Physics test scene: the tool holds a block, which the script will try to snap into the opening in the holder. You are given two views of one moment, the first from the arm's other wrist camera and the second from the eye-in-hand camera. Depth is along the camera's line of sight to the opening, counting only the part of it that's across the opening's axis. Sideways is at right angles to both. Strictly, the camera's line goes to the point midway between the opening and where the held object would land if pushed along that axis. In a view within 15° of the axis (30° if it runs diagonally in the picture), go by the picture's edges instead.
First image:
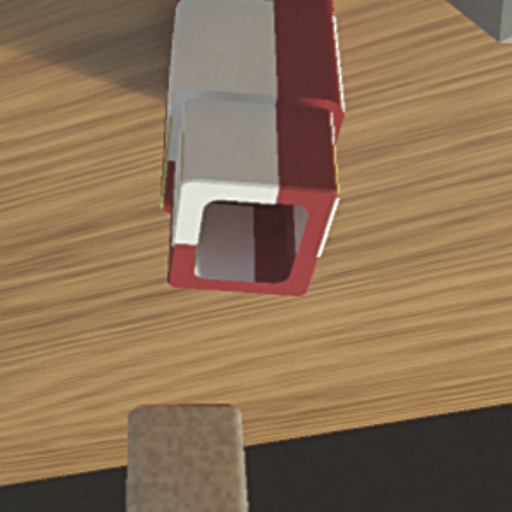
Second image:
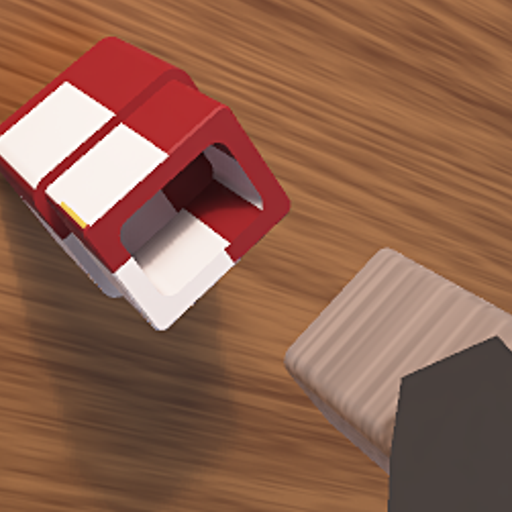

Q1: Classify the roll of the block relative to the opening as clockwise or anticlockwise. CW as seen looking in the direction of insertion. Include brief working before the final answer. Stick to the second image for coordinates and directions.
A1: Across its tip, its midline runs from (309, 389) to (407, 280)
Matched to the opening, that would run from (307, 387) to (408, 283)
So it's rolled about 3° anticlockwise
Final answer: Anticlockwise

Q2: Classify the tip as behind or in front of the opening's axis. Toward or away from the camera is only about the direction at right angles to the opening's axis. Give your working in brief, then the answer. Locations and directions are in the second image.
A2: The second image: tip at (359, 334), opening at (193, 219)
The first image: tip at (182, 434), opening at (248, 243)
Let g be the gap along the axis, d the offset away from the second image's camera, and s the offset downward in the second image
s ≈ -1.2 mm
In the second image it looks 26.2 mm out along the axis: 0.6 g + 0.8 d = 26.2
In the first image it looks 26.7 mm out along the axis: 0.83 g + 0.07 d - 0.56 s = 26.7
Solving: g = 30.5 mm, d = 9.9 mm
Final answer: Behind

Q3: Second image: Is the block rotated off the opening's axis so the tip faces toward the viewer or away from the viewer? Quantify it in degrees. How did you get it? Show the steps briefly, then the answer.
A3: Tip at (359, 334)
10 mm back along its center line: (408, 369)
If it were straight, that would be at (410, 372)
The difference has a component of 3.3 px toward the viewer
At about 5.78 px/mm, that's 3.3 / 5.78 = 0.6 mm
Its rear end leans asin(0.6 / 10) = 3° that way, so its tip points away from the viewer
Final answer: 3° away

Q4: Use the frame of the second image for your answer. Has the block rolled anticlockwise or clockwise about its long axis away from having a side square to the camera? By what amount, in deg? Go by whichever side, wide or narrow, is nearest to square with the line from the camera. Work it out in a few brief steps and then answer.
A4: Across its tip, its midline runs from (309, 389) to (407, 280)
Square to the camera, that would run from (319, 398) to (397, 271)
So it's rolled about 13° clockwise
Final answer: 13° clockwise

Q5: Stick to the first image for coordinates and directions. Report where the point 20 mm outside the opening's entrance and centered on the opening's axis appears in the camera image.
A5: (249, 357)

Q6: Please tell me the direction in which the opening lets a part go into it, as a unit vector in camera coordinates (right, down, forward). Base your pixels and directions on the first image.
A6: [0.03, -0.74, 0.67]

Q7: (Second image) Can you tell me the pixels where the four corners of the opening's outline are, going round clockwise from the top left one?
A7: (113, 232), (219, 135), (268, 207), (166, 303)

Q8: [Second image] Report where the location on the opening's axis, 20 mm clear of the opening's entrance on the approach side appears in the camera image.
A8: (263, 272)

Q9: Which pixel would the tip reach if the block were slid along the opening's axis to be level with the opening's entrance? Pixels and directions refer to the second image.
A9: (237, 243)

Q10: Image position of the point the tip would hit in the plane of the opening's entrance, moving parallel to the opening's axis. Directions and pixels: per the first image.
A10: (188, 251)
